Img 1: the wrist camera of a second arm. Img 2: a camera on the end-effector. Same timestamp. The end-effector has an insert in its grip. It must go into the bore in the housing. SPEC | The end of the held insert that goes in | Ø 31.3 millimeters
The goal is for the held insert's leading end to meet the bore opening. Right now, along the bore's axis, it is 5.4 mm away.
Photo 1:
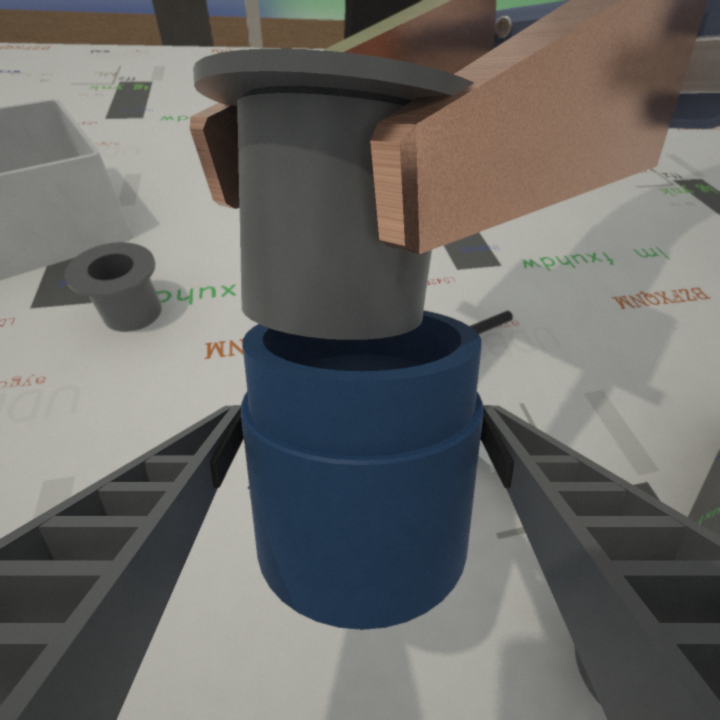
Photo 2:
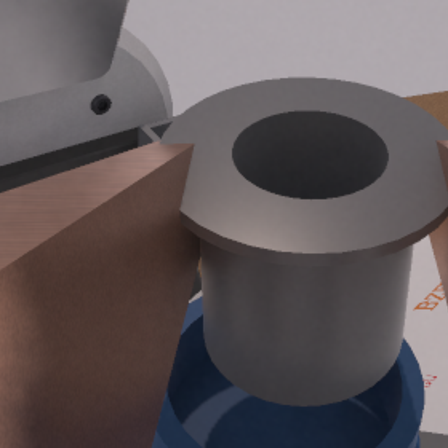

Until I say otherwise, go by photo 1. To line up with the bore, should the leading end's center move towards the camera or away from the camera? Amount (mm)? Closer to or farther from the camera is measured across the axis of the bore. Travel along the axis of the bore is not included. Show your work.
Photo 1: leading end at (333, 308), bore at (362, 332)
Photo 2: leading end at (304, 323), bore at (286, 373)
Let g be the gap along the axis, d the offset away from photo 1's camera, and s the offset to the right in photo 1
s ≈ -5.1 mm
In photo 1 it looks 4.3 mm out along the axis: 0.95 g + 0.31 d + 0.01 s = 4.3
In photo 2 it looks 1.8 mm across the axis (right is positive): 0.72 d - 0.69 s = 1.8
Solving: g = 5.4 mm, d = -2.4 mm
=> away, 2.4 mm

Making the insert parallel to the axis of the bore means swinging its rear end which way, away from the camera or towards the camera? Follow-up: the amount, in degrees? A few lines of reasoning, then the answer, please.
If it were straight, the insert would be seen about 75° from end-on
It's seen about 74° from end-on
Its rear end leans 75 - 74 = 1° towards the camera, so its leading end points away from the camera
=> away, 1°

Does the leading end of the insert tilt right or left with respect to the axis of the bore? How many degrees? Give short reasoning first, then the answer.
Leading end at (333, 308)
30 mm back along its center line: (345, 116)
If it were straight, that would be at (328, 115)
The difference has a component of 16.9 px right
At about 6.64 px/mm, that's 16.9 / 6.64 = 2.5 mm
Its rear end leans asin(2.5 / 30) = 5° that way, so its leading end points left
=> left, 5°

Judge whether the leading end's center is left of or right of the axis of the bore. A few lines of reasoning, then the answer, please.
Leading end at (333, 308), bore at (362, 332)
Gap along the axis ≈ 5.4 mm
Pushed straight in, it lands at (334, 337)
Its miss has a component of 28.0 px left
Scale that way ≈ 5.45 px/mm
Offset = 28.0 / 5.45 = 5.1 mm
=> left
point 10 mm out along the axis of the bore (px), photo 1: (362, 279)
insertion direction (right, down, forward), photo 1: [0.00, 0.94, 0.35]
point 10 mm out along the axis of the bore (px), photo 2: (292, 324)
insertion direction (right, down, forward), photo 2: [-0.12, 0.89, 0.43]
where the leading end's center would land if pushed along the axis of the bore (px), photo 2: (300, 348)

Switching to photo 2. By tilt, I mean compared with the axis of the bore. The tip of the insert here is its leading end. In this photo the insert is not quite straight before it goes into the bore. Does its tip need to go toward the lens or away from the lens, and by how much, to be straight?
Toward the lens, 3°
